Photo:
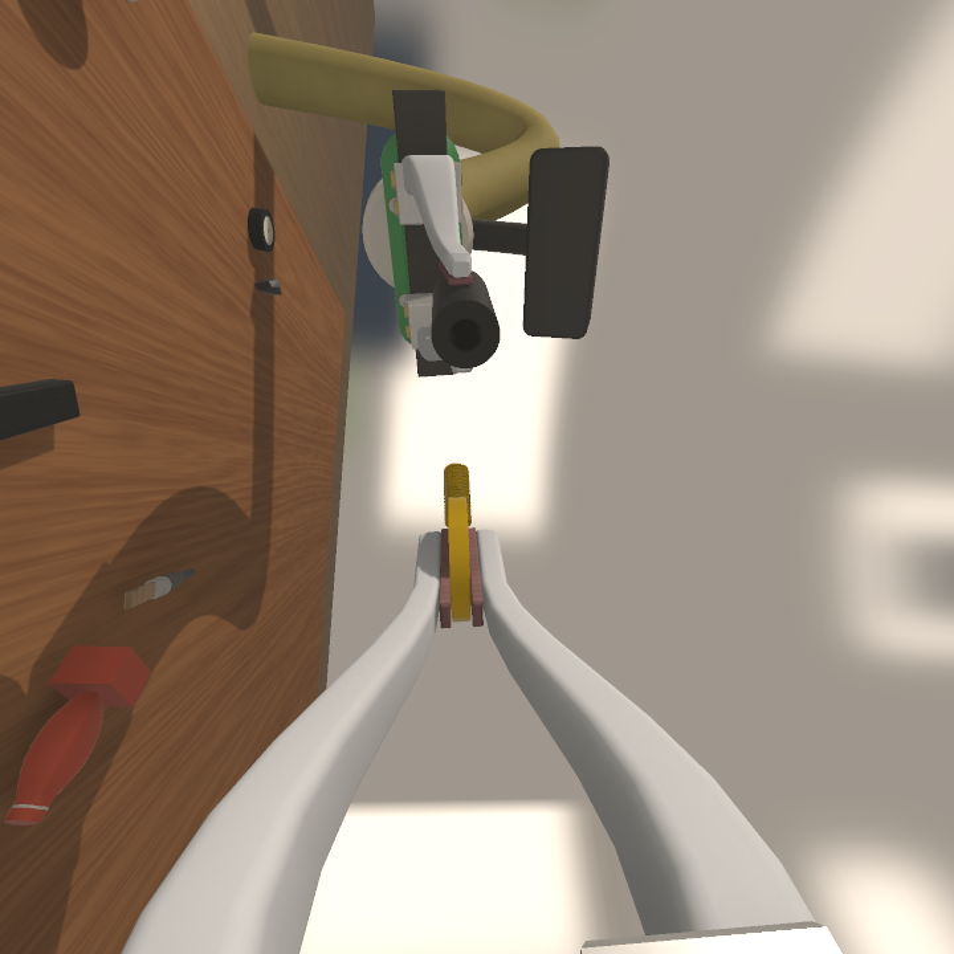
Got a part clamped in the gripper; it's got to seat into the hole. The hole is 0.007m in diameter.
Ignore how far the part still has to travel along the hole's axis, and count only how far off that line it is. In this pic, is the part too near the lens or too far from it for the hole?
Too far

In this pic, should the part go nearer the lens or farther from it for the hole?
Nearer

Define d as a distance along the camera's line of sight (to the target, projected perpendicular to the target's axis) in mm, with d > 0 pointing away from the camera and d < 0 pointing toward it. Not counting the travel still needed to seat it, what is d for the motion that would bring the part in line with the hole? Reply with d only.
-27

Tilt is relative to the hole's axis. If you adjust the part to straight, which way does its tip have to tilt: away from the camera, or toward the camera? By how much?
Away from the camera, 16 degrees

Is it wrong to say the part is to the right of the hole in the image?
Yes

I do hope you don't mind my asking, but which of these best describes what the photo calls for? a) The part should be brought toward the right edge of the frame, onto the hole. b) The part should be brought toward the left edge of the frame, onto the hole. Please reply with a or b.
a
